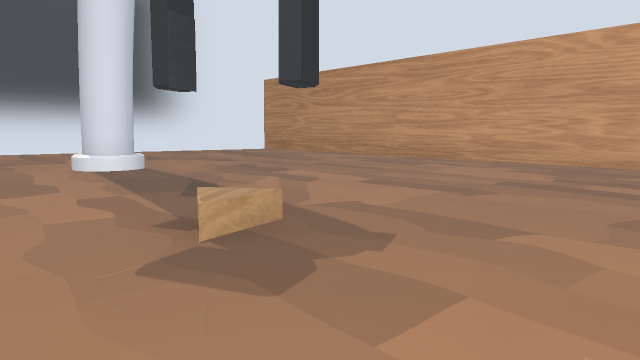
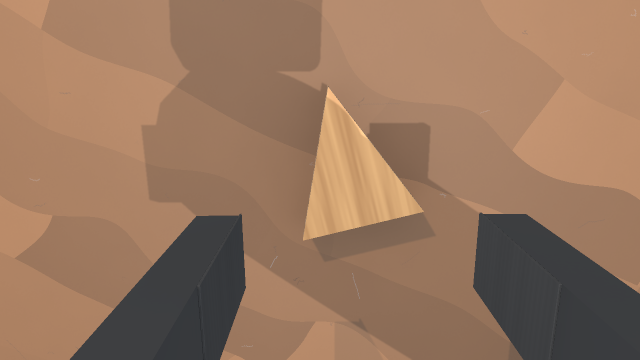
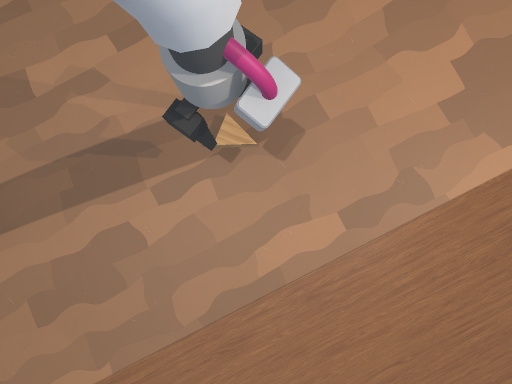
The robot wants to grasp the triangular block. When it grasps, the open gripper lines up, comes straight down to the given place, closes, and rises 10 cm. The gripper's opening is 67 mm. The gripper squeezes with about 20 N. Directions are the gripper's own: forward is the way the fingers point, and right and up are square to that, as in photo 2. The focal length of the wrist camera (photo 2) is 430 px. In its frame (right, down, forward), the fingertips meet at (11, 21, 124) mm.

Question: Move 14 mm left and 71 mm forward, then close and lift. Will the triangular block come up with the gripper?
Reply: No
